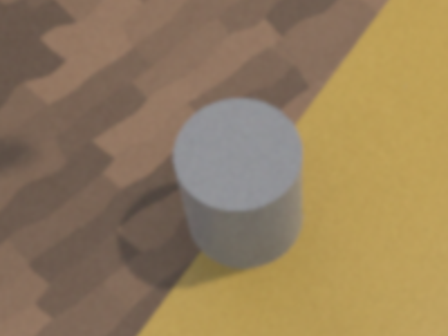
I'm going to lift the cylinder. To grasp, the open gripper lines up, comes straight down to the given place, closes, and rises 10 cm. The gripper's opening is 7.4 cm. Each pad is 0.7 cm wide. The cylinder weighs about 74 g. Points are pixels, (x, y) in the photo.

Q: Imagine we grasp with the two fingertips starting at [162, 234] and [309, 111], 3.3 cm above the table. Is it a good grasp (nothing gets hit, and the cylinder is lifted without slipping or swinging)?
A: Yes
